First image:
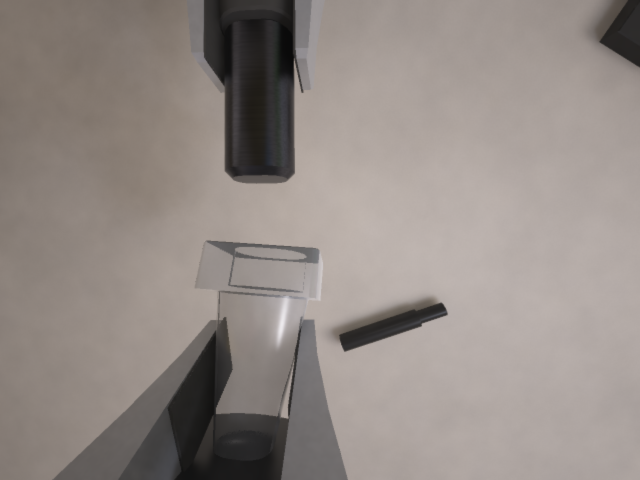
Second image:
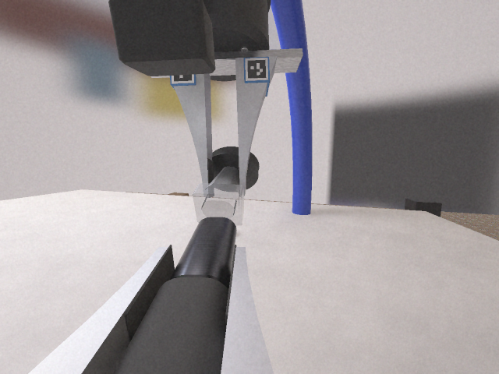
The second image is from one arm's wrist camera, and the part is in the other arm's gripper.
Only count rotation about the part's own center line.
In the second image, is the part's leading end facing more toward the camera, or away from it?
toward

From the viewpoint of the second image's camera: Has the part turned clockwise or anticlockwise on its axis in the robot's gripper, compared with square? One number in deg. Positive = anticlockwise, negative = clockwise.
-2.0

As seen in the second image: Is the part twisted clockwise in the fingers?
yes
